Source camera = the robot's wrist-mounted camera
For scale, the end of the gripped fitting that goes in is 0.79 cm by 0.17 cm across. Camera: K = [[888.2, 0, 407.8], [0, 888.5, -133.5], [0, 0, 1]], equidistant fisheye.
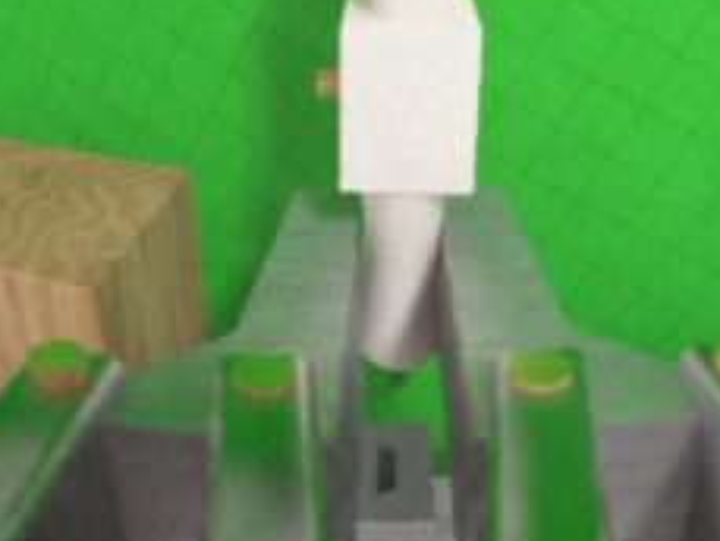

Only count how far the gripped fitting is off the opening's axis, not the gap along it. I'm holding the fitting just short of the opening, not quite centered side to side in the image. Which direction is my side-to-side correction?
Leftward.
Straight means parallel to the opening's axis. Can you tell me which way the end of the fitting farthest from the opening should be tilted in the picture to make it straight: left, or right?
Left
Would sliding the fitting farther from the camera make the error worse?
Yes
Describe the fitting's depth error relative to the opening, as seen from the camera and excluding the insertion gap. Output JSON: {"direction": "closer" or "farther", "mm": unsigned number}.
{"direction": "farther", "mm": 10.0}
